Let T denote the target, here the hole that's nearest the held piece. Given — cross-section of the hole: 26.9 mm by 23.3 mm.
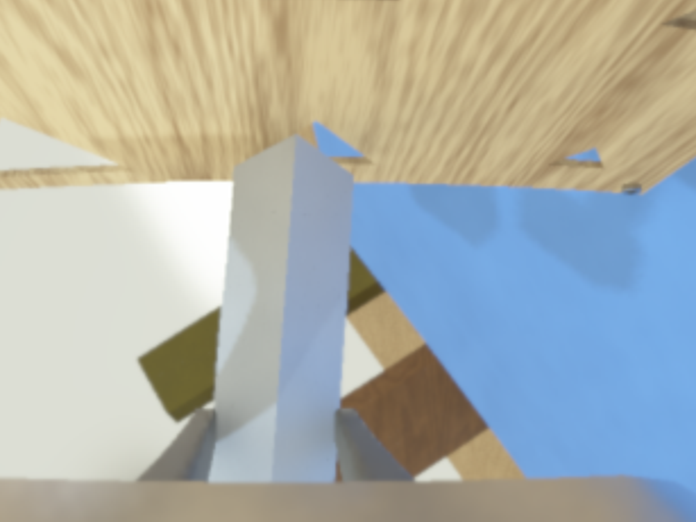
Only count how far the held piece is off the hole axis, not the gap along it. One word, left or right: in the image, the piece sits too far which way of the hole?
left

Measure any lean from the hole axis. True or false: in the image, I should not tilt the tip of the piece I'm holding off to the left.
False

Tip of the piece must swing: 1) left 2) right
1
